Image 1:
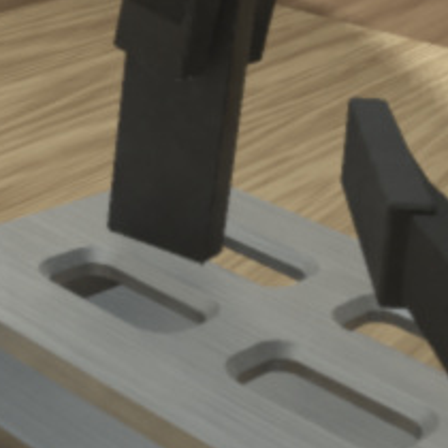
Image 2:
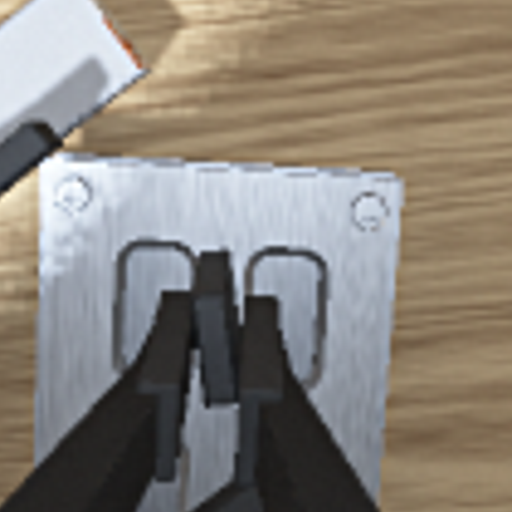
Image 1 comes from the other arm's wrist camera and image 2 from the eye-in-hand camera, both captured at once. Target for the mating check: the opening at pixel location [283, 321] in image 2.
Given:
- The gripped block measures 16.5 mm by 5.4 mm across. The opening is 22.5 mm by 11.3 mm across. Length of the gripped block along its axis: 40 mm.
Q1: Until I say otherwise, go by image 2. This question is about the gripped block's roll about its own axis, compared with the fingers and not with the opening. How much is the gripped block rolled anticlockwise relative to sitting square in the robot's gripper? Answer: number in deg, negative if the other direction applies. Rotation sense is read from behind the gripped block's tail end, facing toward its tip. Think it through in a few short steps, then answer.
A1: Across its tip, its midline runs from [208, 299] to [234, 295]
Square in the fingers, that would run from [208, 296] to [234, 298]
So it's rolled about 11° anticlockwise
=> 11
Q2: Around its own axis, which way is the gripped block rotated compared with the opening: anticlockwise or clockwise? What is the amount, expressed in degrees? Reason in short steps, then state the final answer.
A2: Across its tip, its midline runs from [208, 299] to [234, 295]
Matched to the opening, that would run from [208, 296] to [234, 298]
So it's rolled about 11° anticlockwise
=> Anticlockwise, 11 degrees
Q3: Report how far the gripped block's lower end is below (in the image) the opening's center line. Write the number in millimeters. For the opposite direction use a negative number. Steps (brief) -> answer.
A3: Tip at [221, 297], opening at [283, 321]
Gap along the axis ≈ 1.9 mm
Pushed straight in, it lands at [221, 295]
Its miss has a component of 25.9 px toward the top of the picture
Scale that way ≈ 5.72 px/mm
Offset = 25.9 / 5.72 = 4.5 mm
=> -4.5
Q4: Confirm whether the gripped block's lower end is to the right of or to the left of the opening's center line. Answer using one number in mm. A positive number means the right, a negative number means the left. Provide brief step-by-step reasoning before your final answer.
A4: Tip at [221, 297], opening at [283, 321]
Gap along the axis ≈ 1.9 mm
Pushed straight in, it lands at [221, 295]
Its miss has a component of 62.7 px to the left
Scale that way ≈ 5.77 px/mm
Offset = 62.7 / 5.77 = 10.9 mm
=> -10.9
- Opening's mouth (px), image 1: [232, 247]
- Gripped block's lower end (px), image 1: [163, 244]
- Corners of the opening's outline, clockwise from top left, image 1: [150, 229], [199, 212], [317, 265], [268, 286]
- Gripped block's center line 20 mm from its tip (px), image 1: [179, 112]
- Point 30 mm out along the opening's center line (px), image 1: [257, 52]
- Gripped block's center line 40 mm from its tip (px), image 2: [215, 349]
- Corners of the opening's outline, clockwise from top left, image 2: [255, 255], [320, 259], [312, 387], [247, 383]
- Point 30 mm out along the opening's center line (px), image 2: [288, 361]
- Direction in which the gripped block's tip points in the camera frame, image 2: [0.04, -0.16, 0.99]
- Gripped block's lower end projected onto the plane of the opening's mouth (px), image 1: [161, 256]
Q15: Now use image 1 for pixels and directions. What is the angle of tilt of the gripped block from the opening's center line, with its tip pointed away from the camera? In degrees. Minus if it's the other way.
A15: 0
